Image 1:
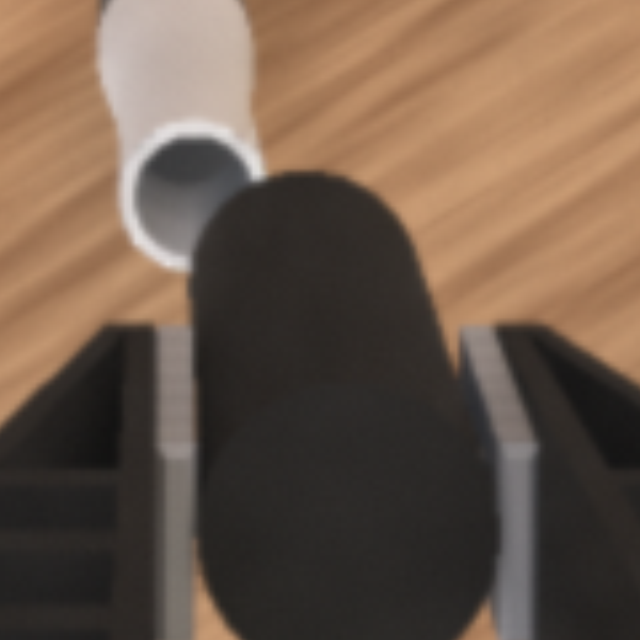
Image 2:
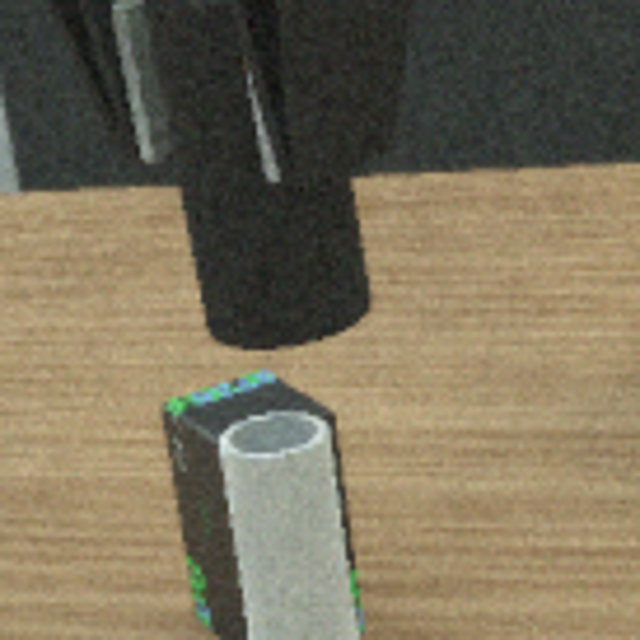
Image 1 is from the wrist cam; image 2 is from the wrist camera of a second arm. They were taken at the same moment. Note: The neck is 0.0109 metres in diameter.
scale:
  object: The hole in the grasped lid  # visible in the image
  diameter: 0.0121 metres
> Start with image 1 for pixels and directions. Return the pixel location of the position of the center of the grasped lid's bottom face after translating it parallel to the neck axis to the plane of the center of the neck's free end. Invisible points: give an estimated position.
(286, 213)
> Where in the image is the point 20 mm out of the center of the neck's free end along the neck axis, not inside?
(207, 301)
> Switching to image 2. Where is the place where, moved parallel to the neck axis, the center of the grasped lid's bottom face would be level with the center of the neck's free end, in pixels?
(309, 454)
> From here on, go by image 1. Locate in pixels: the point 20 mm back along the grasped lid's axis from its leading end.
(329, 428)
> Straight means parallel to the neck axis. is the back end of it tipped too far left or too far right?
left
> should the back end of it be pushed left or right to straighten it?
right
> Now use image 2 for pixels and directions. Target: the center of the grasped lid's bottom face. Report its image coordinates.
(290, 318)
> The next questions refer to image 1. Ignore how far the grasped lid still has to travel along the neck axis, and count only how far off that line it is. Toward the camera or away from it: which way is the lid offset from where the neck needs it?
Away
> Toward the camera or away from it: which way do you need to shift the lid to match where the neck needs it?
Toward
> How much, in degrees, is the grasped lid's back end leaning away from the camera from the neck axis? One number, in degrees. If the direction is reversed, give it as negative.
1
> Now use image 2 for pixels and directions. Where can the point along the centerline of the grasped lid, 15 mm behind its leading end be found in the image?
(261, 164)
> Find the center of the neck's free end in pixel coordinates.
(273, 434)
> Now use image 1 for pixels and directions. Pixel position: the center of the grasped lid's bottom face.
(304, 285)
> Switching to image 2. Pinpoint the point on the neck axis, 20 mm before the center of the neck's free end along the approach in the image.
(244, 242)
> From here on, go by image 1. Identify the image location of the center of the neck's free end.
(194, 196)
